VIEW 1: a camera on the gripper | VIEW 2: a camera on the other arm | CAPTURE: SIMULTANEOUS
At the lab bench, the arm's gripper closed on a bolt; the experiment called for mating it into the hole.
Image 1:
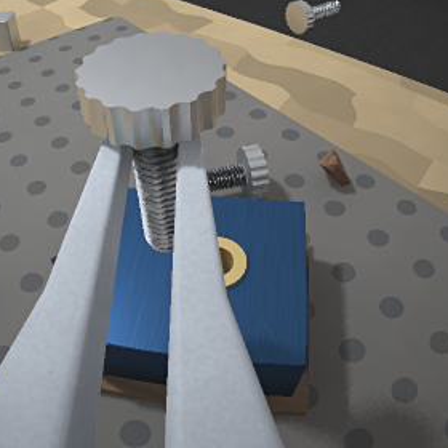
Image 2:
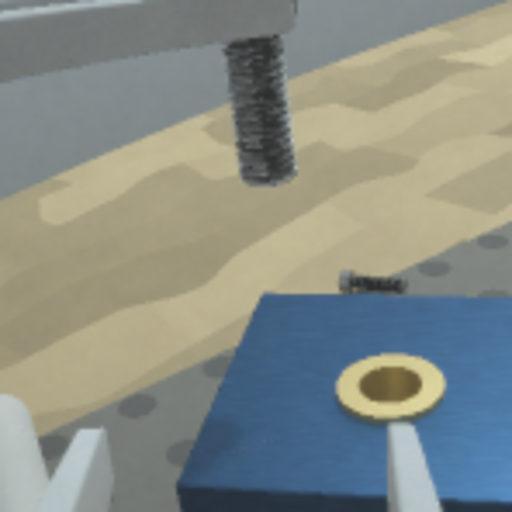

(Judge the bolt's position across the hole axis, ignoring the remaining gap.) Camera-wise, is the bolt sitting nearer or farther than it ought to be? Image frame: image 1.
nearer

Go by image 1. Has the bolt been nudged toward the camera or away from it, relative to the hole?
Toward it

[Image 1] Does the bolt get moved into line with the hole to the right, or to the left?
right
